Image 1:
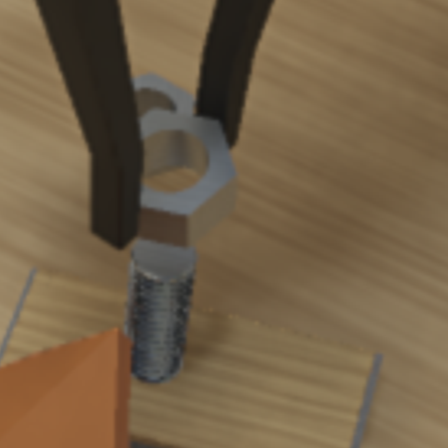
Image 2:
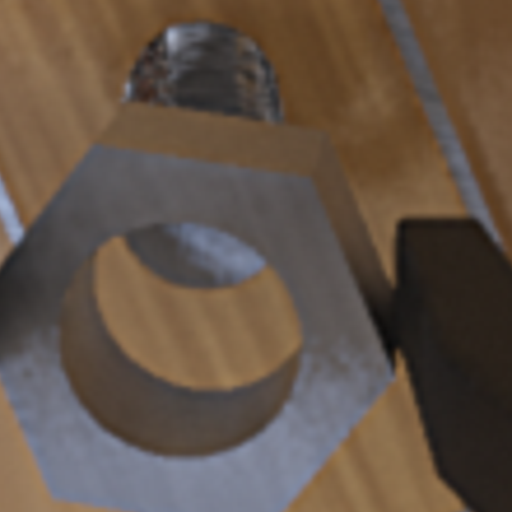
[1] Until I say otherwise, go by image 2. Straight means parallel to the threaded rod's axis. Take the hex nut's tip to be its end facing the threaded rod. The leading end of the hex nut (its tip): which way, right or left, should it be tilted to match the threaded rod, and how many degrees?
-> Left, 8°
